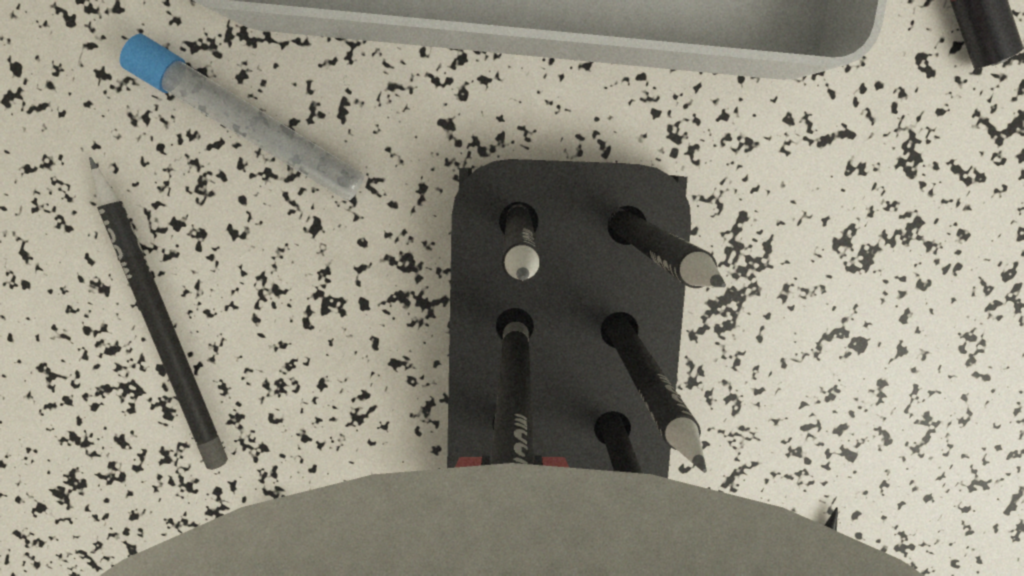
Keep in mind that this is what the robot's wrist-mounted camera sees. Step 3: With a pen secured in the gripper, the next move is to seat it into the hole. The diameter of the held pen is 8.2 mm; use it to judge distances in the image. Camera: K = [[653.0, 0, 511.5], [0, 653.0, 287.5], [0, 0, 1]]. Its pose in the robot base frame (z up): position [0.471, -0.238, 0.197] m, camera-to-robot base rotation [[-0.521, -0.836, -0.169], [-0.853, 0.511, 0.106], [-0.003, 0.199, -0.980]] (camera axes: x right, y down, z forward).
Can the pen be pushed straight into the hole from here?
Yes. It's lined up and straight, so guide it straight in.
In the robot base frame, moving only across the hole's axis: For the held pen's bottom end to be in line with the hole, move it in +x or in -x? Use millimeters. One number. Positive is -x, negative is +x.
0.1
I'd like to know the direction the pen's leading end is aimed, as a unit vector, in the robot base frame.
[-0.01, -0.01, -1.00]
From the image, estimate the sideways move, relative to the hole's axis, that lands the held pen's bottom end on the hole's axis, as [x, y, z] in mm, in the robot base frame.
[-0.1, 0.5, 0.0]
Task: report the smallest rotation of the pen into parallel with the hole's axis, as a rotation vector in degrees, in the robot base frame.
[0, -1, 0]
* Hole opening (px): [514, 326]
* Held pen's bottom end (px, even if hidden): [515, 333]
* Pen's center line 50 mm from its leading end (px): [514, 385]
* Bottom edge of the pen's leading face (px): [515, 342]
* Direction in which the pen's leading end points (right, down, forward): [0.01, -0.19, 0.98]
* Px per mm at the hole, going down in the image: 2.8
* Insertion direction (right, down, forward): [0.00, -0.20, 0.98]
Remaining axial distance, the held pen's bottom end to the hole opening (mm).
Hard to tell when looking along the axis: about 0 to 15 mm. A look from the side would settle it.
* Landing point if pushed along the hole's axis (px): [515, 325]
